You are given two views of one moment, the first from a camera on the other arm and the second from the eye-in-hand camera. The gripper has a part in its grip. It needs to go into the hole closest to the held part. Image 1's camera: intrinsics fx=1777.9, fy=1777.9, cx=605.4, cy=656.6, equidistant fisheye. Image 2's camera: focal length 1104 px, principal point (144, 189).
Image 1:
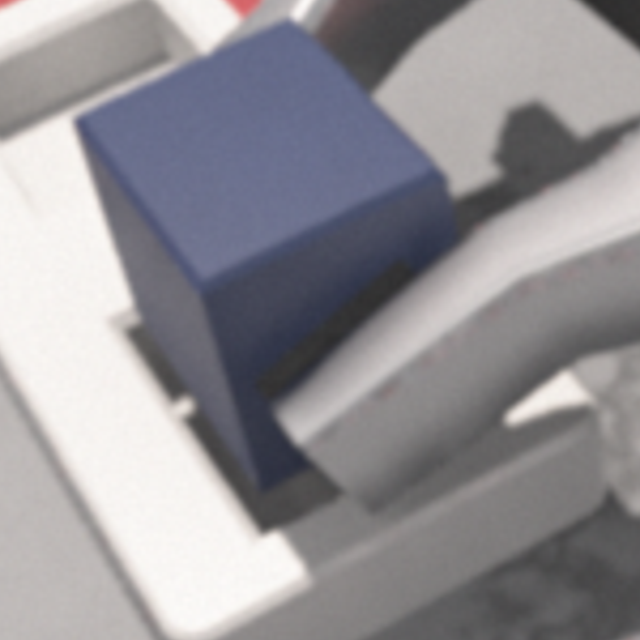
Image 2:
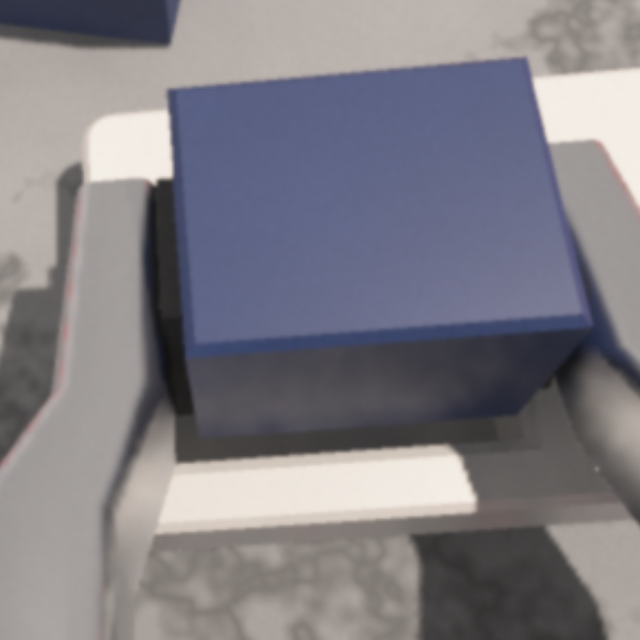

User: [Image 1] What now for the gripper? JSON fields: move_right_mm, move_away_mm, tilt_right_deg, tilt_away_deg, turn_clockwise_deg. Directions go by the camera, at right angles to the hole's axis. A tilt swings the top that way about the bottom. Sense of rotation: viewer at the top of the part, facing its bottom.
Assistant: {"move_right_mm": 0.3, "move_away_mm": -1.2, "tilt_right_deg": 0, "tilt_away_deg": 0, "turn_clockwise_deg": 0}
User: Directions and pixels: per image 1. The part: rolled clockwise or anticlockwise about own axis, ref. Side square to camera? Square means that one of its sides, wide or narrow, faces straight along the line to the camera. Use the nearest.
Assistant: Anticlockwise
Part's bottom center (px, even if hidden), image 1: (301, 348)
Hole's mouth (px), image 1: (305, 356)
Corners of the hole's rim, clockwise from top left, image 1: (118, 321), (347, 208), (511, 396), (259, 530)
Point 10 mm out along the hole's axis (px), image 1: (290, 296)
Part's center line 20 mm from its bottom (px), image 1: (269, 226)
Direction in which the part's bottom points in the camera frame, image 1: [0.05, 0.55, 0.83]
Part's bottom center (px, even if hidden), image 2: (340, 312)
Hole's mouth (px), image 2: (329, 313)
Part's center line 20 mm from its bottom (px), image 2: (354, 248)
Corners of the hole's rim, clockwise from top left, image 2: (155, 205), (473, 179), (526, 436), (171, 461)
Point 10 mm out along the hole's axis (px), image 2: (335, 284)
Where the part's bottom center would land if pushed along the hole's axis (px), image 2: (340, 313)
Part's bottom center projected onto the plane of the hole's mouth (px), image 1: (301, 349)
